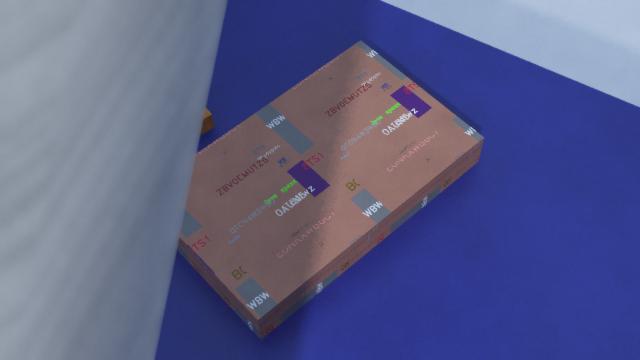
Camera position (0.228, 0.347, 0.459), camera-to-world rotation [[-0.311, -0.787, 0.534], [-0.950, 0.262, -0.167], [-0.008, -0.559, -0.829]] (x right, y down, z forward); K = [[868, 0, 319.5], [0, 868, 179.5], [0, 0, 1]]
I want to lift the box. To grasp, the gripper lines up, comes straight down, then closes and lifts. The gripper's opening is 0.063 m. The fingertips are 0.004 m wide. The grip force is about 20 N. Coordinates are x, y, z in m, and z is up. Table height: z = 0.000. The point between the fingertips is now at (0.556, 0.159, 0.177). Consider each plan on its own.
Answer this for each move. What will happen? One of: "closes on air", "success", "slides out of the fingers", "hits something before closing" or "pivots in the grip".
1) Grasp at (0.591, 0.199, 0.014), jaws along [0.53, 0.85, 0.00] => slides out of the fingers
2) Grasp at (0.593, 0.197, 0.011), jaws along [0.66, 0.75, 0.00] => slides out of the fingers
